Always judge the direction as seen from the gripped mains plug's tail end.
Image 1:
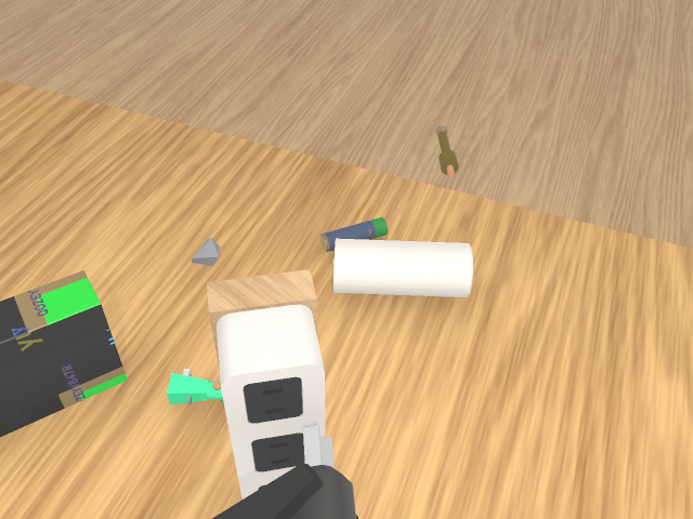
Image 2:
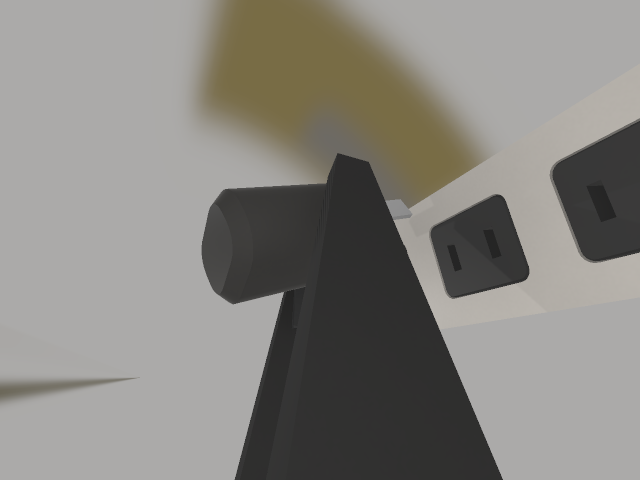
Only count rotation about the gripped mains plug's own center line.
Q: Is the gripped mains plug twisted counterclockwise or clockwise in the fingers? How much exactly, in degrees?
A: 0 deg
